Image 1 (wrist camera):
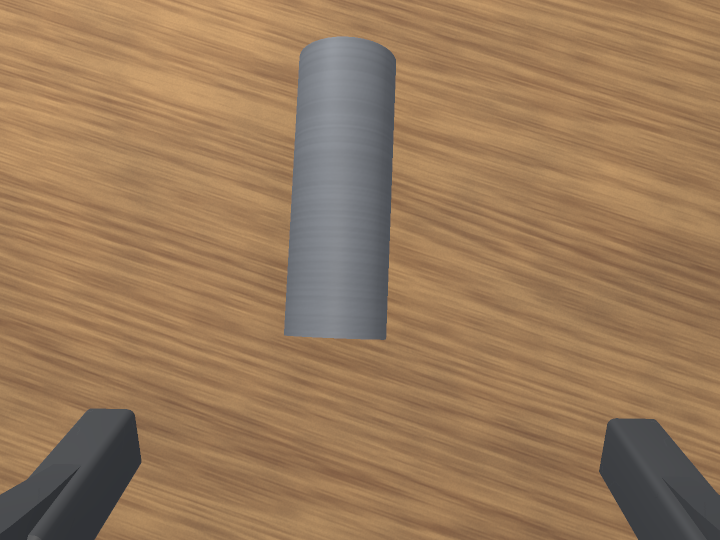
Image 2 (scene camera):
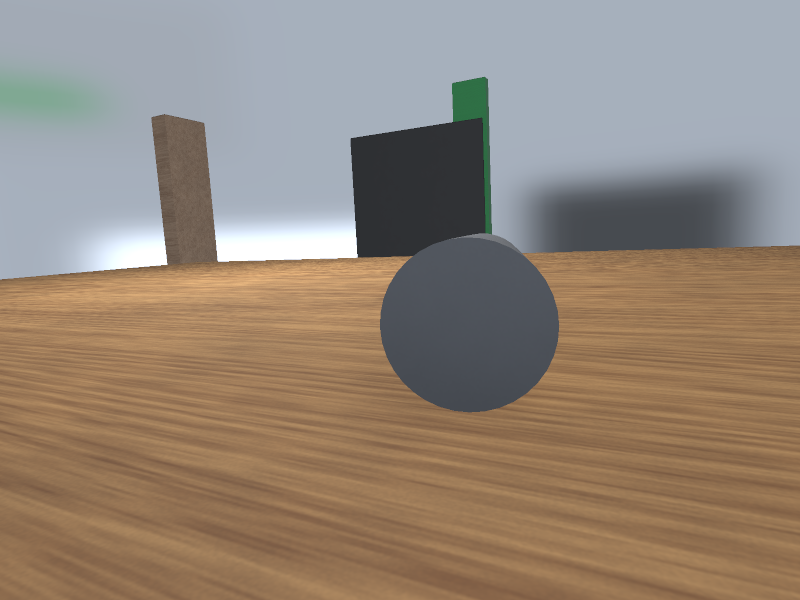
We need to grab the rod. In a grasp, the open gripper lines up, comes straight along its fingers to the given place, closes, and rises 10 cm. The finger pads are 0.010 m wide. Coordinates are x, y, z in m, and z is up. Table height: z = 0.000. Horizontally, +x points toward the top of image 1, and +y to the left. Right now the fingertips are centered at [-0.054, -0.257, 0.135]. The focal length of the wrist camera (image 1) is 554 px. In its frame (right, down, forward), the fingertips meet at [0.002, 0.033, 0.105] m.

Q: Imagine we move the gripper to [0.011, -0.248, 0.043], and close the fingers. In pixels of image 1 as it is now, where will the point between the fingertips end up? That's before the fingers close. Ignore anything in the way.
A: [343, 210]

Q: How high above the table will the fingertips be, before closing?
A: 0.043 m

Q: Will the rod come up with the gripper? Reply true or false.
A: false
